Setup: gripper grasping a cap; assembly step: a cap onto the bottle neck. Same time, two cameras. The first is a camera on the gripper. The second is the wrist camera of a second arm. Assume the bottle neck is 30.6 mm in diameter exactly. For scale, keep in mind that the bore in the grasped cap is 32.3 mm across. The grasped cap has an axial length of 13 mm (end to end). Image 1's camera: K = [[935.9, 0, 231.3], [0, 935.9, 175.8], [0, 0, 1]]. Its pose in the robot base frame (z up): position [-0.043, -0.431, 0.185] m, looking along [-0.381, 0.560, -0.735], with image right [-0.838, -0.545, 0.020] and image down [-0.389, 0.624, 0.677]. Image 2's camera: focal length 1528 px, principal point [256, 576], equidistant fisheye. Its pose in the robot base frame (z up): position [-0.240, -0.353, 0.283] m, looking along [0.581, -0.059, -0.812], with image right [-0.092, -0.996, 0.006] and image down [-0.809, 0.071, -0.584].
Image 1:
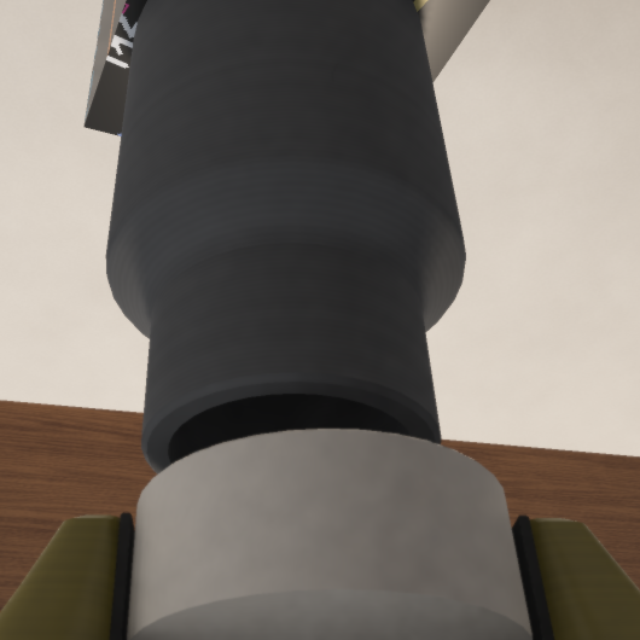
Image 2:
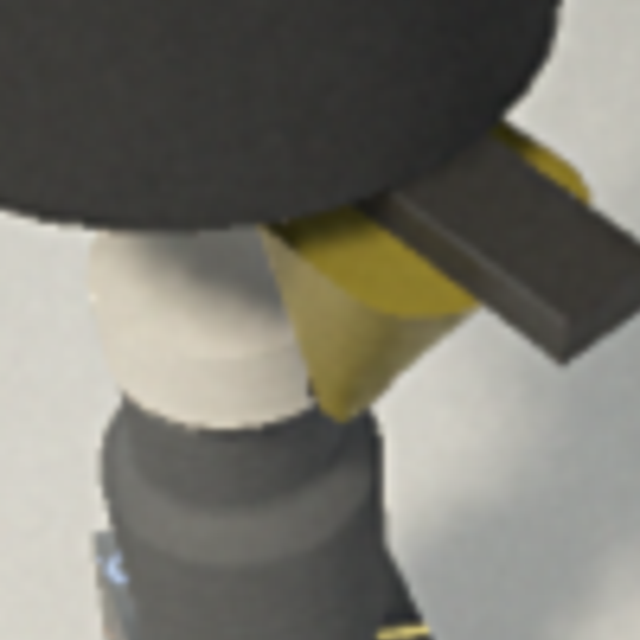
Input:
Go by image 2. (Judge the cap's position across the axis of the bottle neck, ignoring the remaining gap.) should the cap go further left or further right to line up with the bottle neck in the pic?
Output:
further left
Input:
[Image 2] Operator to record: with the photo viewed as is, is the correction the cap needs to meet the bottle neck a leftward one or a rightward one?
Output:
Leftward
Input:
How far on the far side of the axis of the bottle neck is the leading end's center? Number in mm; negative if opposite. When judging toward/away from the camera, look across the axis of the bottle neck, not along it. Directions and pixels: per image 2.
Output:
-2.0
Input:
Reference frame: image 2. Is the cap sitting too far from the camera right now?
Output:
No
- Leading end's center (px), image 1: [319, 513]
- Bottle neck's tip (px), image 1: [290, 455]
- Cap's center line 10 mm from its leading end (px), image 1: [325, 622]
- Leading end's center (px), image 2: [234, 325]
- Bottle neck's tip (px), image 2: [225, 348]
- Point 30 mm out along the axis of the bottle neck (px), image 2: [201, 182]
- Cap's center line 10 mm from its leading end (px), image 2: [227, 271]
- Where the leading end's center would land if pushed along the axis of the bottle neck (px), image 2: [239, 356]
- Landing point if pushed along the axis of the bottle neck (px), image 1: [316, 453]
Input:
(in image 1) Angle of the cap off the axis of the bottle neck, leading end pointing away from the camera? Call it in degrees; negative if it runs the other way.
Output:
0
